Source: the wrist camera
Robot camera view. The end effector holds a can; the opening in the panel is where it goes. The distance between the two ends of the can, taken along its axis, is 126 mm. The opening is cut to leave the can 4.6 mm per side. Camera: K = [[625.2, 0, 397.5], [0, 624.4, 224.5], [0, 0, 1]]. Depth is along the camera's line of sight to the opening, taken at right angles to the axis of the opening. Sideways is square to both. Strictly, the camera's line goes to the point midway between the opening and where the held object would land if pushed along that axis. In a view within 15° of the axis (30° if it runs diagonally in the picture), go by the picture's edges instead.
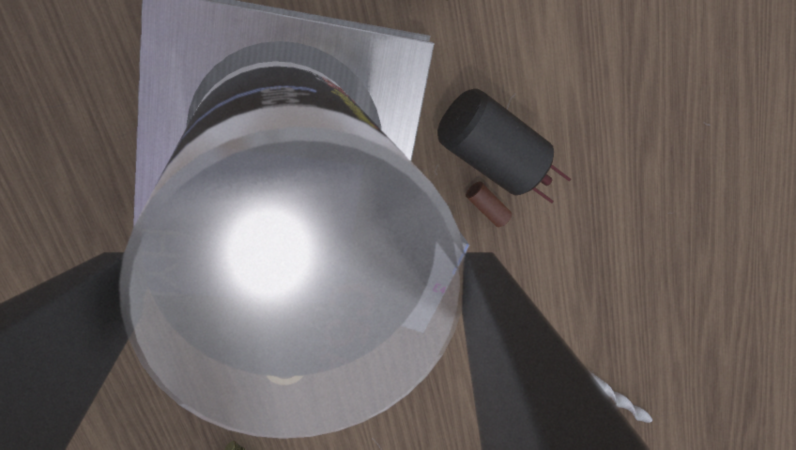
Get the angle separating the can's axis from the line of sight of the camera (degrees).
13°

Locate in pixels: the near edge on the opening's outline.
[331, 55]

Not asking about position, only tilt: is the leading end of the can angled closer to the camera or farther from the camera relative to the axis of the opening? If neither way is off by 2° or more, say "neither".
Farther

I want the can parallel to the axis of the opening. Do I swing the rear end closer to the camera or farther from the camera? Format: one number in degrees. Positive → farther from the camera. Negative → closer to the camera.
5

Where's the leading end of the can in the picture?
[280, 151]

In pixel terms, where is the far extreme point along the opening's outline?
[243, 221]

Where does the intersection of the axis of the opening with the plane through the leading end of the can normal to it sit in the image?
[283, 146]

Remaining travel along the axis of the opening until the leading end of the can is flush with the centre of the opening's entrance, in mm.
Can't tell exactly from nearly end-on: about 0 to 14 mm. A side view would settle it.

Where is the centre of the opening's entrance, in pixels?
[285, 142]

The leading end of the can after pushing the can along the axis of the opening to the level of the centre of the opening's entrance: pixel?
[282, 146]

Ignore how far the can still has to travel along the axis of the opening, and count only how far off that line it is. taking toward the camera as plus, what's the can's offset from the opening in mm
-2.1 mm

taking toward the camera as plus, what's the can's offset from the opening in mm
-2.1 mm
